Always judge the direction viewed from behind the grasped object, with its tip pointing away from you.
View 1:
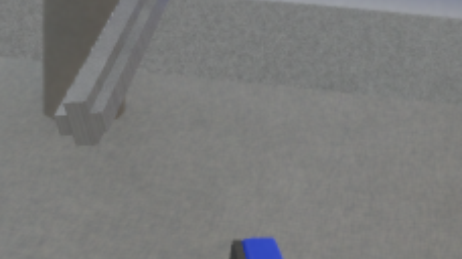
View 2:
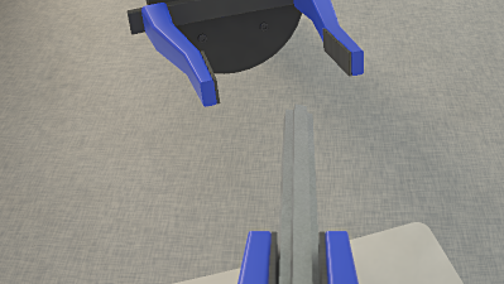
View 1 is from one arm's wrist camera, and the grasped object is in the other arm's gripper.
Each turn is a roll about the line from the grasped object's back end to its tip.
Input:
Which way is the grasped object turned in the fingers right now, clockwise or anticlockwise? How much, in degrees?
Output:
Clockwise, 12°
